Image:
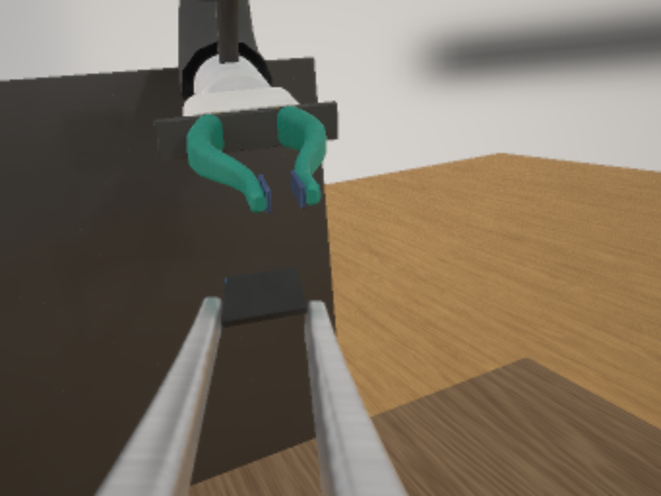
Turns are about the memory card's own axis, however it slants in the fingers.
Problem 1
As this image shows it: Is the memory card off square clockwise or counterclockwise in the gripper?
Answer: counterclockwise

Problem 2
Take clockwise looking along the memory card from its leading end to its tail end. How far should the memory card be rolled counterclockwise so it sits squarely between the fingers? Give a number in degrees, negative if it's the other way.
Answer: 12

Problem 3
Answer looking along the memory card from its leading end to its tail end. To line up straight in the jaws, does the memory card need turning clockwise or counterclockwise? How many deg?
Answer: 12 degrees counterclockwise
